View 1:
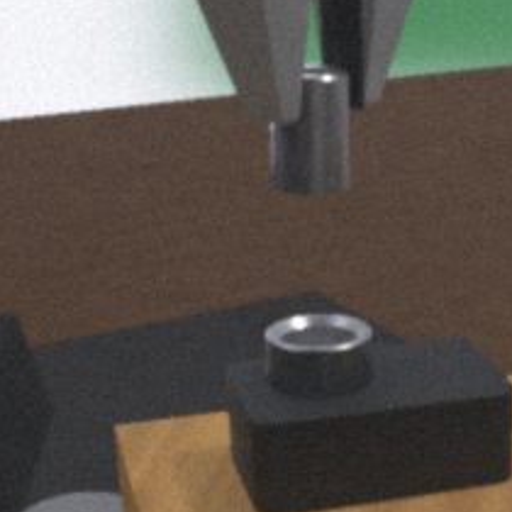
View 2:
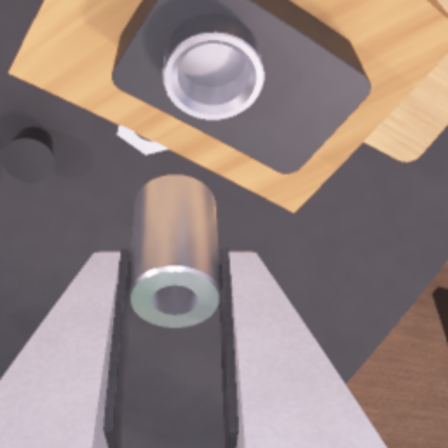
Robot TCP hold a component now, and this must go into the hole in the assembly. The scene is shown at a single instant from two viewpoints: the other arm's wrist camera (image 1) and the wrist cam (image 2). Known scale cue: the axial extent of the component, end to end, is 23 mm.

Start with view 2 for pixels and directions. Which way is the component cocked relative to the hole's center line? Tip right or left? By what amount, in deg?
left, 1°
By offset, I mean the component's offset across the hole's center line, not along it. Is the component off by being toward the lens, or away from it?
Away from the lens, 7.8 mm.
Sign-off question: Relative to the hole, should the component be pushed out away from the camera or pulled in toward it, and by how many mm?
In toward the camera, 7.8 mm
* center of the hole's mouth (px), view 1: (318, 330)
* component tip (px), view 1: (311, 185)
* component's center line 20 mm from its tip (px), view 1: (309, 87)
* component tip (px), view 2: (175, 206)
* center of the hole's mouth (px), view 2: (213, 78)
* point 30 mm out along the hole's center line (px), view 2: (218, 154)
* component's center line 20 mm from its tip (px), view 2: (174, 285)
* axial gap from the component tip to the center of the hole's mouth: 36.1 mm
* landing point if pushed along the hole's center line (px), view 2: (177, 107)
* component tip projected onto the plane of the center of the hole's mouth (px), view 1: (317, 349)
